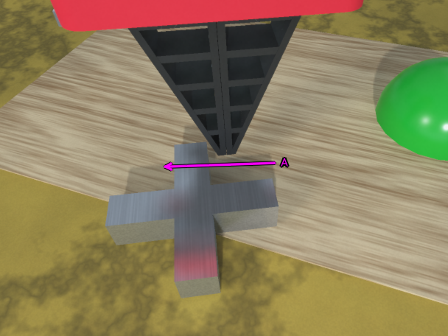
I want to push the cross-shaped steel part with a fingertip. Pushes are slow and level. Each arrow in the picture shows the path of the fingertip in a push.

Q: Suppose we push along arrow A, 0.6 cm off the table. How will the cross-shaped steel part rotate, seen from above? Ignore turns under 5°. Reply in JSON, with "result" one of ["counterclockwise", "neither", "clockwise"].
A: {"result": "counterclockwise"}
